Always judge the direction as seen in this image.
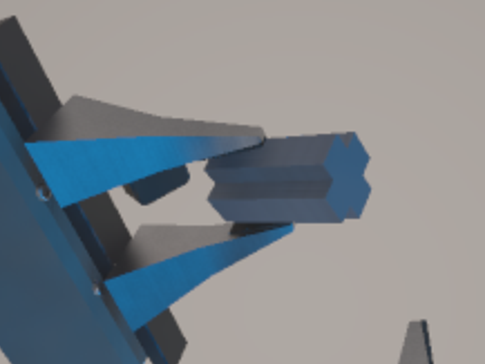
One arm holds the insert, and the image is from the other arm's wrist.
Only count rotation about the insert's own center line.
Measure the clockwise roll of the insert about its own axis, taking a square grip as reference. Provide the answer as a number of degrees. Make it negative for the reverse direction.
-19.2

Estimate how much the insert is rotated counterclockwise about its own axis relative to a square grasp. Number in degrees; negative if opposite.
+19.2
